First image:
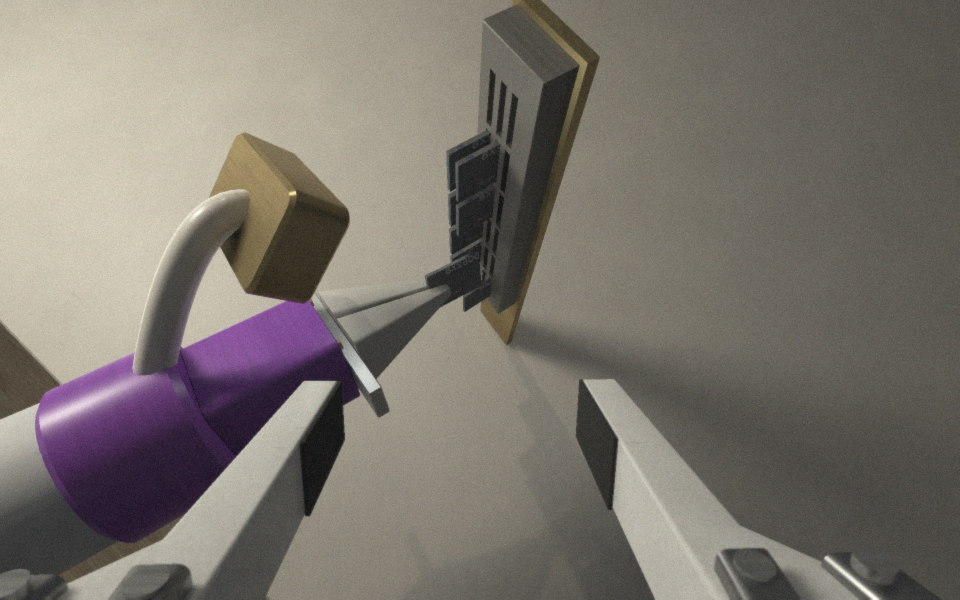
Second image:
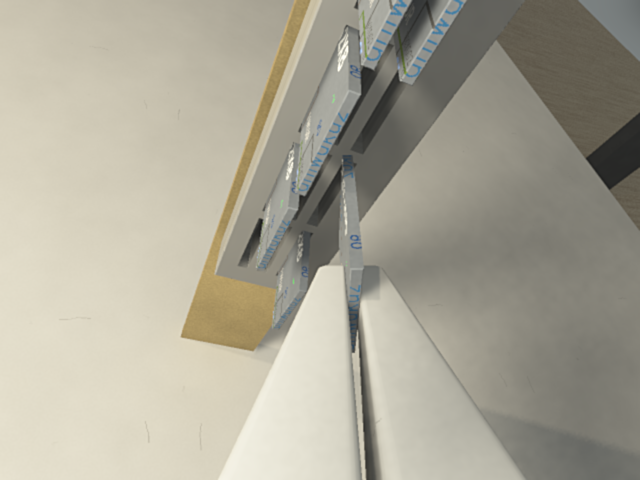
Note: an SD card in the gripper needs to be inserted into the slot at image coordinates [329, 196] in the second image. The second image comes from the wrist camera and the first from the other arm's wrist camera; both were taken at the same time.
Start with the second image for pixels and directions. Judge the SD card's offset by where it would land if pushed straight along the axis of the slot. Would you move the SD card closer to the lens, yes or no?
No

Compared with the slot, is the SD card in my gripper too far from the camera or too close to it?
It's too close to the camera.

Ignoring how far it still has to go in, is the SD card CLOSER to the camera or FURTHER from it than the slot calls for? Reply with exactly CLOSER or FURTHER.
CLOSER

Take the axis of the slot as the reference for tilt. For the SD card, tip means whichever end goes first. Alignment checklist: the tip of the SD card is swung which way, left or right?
left

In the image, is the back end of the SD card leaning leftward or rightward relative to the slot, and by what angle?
Rightward, 2°

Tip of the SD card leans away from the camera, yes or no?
Yes

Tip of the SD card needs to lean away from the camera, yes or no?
No

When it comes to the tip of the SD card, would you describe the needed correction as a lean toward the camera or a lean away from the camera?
Toward

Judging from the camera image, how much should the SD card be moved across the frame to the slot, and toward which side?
4 mm toward the left

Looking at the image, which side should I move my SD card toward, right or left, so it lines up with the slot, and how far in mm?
Left, 4 mm

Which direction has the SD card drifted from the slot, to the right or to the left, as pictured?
It has drifted to the right.

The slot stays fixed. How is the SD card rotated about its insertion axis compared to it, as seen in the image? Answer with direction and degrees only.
counterclockwise 22 degrees
